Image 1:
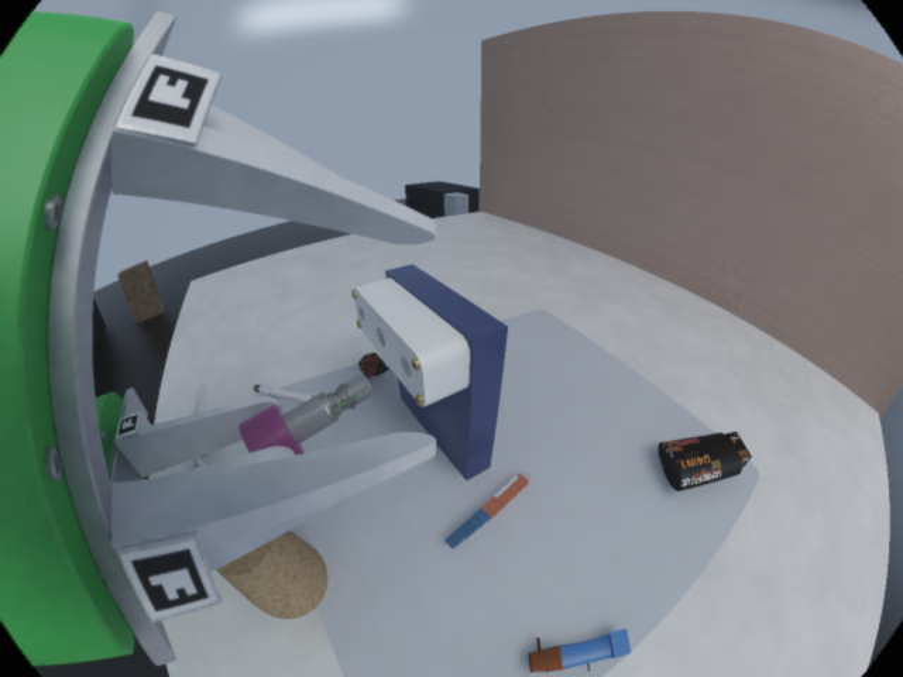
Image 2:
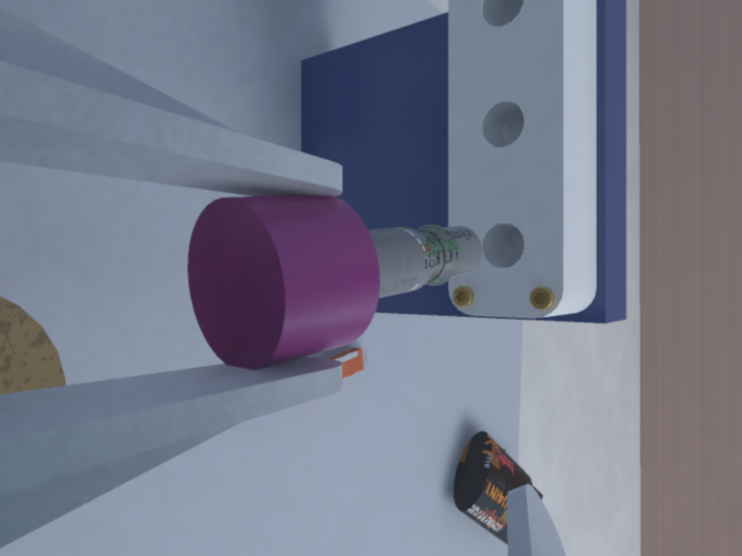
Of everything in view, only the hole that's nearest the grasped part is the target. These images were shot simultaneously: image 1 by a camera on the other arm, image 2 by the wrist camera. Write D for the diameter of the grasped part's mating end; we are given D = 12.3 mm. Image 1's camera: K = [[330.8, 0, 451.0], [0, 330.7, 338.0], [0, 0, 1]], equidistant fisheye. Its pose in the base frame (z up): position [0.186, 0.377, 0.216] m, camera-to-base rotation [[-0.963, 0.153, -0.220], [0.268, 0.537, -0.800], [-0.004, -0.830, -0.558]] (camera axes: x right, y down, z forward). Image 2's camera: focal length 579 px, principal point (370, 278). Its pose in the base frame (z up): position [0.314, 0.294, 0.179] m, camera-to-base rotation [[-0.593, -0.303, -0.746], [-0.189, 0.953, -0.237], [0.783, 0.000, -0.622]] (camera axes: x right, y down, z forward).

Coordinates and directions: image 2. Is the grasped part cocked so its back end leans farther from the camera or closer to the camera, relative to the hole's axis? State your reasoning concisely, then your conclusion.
If it were straight, the grasped part would be seen about 30° from end-on
It's seen about 36° from end-on
Its back end leans 36 - 30 = 6° farther from the camera, so its tip points closer to the camera
So: Farther
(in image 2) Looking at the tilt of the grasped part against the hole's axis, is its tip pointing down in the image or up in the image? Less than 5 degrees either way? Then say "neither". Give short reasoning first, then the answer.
Tip at (462, 250)
50 mm back along its center line: (305, 274)
If it were straight, that would be at (324, 240)
The difference has a component of 36.4 px down in the image
At about 5.41 px/mm, that's 36.4 / 5.41 = 6.7 mm
Its back end leans asin(6.7 / 50) = 8° that way, so its tip points up in the image
So: Up
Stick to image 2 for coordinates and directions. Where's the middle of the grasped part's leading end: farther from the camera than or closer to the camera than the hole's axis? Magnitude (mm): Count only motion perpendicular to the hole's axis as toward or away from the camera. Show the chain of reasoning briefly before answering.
Image 2: tip at (462, 250), hole at (502, 245)
Image 1: tip at (367, 384), hole at (405, 366)
Let g be the gap along the axis, d the offset away from image 2's camera, and s the offset downward in image 2
s ≈ 2.2 mm
In image 2 it looks 9.6 mm out along the axis: 0.44 g + 0.9 d - 0.01 s = 9.6
In image 1 it looks 21.2 mm out along the axis: 0.95 g + 0.22 d - 0.21 s = 21.2
Solving: g = 22.9 mm, d = -0.5 mm
So: Closer, 0.5 mm
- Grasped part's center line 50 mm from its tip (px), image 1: (282, 434)
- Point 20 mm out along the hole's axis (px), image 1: (371, 380)
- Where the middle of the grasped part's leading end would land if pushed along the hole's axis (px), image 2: (502, 253)
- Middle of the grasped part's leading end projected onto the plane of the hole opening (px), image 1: (407, 368)
